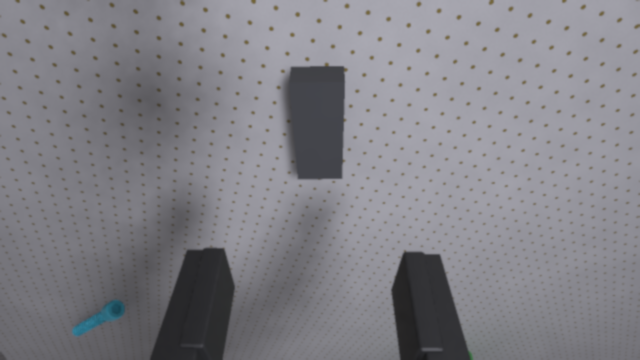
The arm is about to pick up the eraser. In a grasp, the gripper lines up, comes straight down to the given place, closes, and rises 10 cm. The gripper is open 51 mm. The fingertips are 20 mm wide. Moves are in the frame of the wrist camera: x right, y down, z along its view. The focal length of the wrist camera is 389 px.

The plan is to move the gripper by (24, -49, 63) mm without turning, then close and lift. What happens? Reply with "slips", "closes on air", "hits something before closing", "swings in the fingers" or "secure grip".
hits something before closing

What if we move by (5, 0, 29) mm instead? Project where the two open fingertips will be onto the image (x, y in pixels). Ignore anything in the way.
(262, 251) and (395, 253)

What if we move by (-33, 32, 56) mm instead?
(186, 310) and (299, 312)

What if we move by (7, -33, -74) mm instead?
(141, 128) and (578, 138)

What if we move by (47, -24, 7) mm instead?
(379, 190) and (535, 194)
